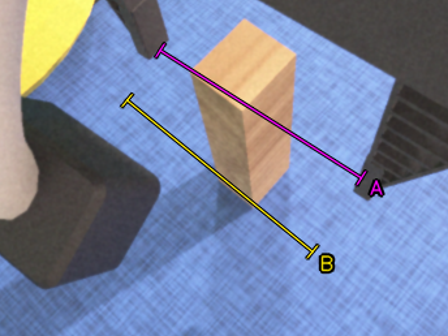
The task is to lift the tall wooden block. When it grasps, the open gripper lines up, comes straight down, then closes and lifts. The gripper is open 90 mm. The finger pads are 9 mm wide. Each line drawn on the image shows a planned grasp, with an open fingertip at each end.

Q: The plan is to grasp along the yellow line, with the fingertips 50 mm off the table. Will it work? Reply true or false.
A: false
